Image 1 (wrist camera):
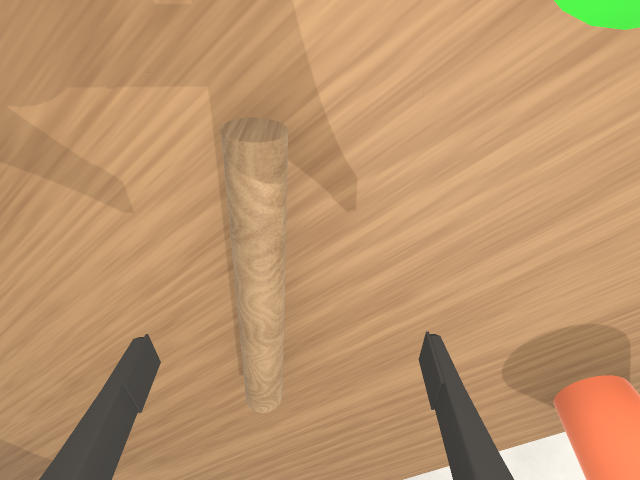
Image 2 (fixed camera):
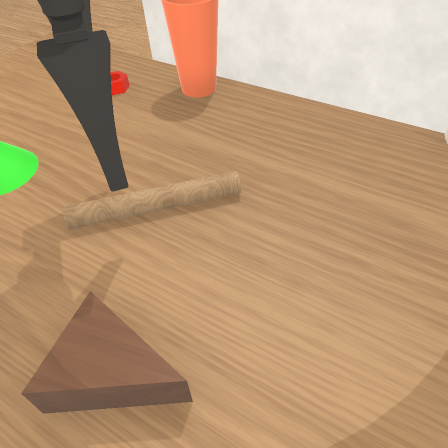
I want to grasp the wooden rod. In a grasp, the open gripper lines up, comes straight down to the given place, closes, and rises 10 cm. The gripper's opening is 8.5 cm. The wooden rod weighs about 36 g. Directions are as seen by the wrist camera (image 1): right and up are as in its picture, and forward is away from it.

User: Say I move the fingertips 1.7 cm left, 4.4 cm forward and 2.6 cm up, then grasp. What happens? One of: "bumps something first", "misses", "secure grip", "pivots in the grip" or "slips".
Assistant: secure grip

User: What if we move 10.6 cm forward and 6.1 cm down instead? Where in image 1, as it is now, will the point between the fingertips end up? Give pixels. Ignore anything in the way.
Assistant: (303, 396)

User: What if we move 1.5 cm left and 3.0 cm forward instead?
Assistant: (257, 325)
